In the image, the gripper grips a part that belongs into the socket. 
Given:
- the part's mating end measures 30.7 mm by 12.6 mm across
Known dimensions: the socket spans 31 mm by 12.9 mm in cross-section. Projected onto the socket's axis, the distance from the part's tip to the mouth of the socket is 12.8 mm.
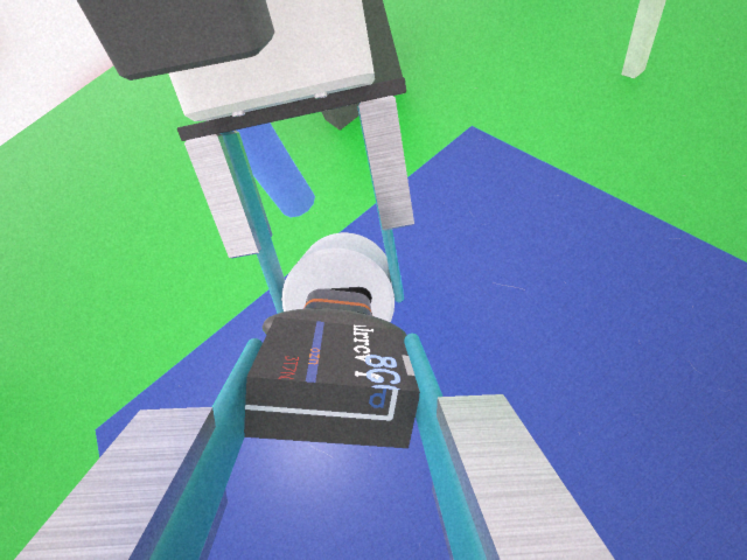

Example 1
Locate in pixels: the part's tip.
(338, 302)

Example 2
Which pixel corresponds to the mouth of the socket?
(342, 299)

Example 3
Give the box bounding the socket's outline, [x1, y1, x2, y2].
[312, 286, 371, 311]

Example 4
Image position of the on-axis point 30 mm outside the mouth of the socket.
(335, 324)

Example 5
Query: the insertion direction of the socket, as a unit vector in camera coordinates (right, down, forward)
[0.03, -0.31, 0.95]

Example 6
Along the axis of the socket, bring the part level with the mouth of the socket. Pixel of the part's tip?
(341, 293)

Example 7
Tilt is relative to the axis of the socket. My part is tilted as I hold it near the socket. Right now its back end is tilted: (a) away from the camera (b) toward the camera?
b

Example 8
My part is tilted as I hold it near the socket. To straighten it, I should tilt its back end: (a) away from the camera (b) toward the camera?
a

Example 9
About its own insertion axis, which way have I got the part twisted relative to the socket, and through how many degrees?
Clockwise, through 13 degrees.

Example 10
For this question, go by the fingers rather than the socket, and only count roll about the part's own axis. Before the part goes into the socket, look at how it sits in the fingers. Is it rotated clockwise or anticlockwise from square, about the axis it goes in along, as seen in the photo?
It's rotated clockwise from square.

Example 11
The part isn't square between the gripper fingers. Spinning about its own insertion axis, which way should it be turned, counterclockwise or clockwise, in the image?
counterclockwise

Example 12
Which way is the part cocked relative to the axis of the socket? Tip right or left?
left

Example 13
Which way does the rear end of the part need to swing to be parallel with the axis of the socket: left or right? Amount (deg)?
5° left

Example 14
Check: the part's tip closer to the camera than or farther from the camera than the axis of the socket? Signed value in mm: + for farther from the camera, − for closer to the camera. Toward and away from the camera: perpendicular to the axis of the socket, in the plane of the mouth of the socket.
-3.2
